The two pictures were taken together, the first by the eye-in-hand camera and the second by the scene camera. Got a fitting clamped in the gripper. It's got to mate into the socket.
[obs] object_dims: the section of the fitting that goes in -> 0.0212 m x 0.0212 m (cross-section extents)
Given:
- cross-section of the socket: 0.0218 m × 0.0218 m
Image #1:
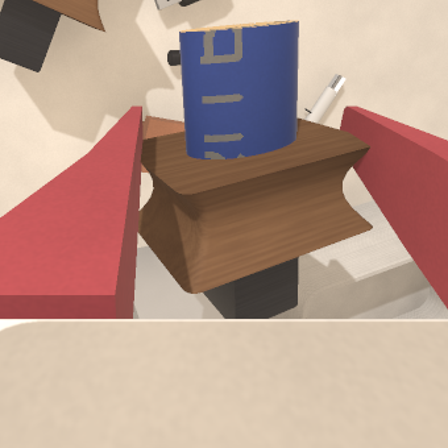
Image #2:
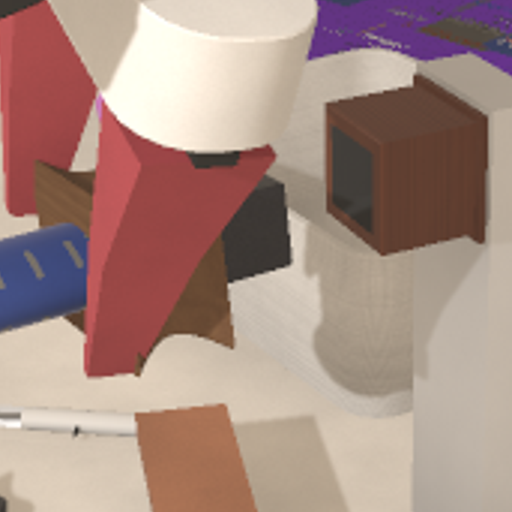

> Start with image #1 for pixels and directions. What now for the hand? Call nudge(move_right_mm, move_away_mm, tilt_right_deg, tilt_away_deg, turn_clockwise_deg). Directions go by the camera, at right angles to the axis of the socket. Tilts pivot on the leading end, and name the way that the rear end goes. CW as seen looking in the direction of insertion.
nudge(0.0, -6.6, 2, -1, 7)
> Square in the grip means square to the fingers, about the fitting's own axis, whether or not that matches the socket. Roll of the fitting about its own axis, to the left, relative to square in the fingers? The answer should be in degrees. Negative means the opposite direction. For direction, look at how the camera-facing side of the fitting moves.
-23
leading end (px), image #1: [245, 298]
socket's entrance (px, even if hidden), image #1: [243, 371]
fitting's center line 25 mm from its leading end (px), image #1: [244, 224]
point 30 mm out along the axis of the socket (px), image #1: [245, 288]
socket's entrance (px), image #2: [352, 179]
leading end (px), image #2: [269, 213]
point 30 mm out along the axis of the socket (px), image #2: [242, 203]
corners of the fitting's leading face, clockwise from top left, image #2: [247, 164], [284, 183], [292, 262], [256, 240]
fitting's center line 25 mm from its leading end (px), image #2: [177, 237]
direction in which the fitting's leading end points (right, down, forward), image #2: [0.87, -0.25, 0.42]
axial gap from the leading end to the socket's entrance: 21.3 mm
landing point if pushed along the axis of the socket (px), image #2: [346, 195]
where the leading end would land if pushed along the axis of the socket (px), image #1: [243, 353]
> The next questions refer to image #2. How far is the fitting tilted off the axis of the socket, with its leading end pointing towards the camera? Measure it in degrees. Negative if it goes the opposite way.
-1
